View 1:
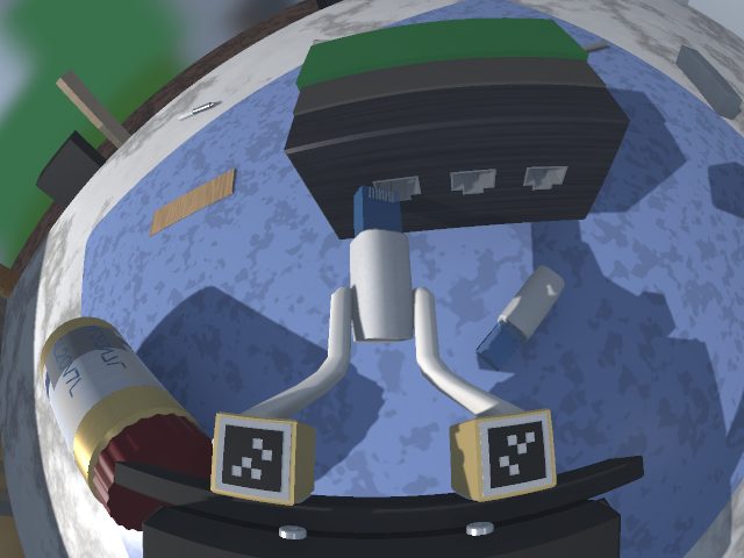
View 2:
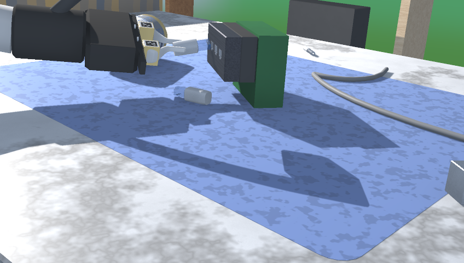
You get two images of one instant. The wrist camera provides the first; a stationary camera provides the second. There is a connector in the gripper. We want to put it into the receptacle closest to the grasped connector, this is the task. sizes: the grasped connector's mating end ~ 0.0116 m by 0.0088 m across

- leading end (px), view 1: [376, 193]
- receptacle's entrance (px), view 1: [397, 187]
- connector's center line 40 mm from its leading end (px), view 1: [382, 331]
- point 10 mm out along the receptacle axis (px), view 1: [398, 214]
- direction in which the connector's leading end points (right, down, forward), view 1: [-0.04, -0.96, 0.28]
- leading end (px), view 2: [209, 43]
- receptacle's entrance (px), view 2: [212, 45]
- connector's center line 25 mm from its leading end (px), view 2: [188, 46]
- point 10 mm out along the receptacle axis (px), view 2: [203, 45]
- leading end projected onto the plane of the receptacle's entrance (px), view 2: [210, 43]
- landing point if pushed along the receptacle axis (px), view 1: [376, 189]
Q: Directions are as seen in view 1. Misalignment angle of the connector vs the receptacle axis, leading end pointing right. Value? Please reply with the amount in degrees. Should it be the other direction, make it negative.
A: -3
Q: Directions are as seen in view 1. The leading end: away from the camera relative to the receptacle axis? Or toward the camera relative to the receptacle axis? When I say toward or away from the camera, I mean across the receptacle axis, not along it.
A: away
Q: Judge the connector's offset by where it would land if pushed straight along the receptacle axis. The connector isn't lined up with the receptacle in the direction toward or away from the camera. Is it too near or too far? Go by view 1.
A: Too far
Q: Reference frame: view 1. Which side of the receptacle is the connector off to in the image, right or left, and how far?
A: Left, 6.2 mm
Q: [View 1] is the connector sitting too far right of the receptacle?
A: no
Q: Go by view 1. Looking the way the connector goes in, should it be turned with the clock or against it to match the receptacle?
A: Against it
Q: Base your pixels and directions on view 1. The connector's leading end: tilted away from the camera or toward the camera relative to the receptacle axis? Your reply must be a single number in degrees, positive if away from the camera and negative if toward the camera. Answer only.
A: -9
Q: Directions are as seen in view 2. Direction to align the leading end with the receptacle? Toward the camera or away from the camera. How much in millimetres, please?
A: toward, 6.1 mm
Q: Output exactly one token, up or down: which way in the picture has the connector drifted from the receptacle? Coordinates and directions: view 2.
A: up
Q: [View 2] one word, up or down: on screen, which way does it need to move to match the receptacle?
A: down
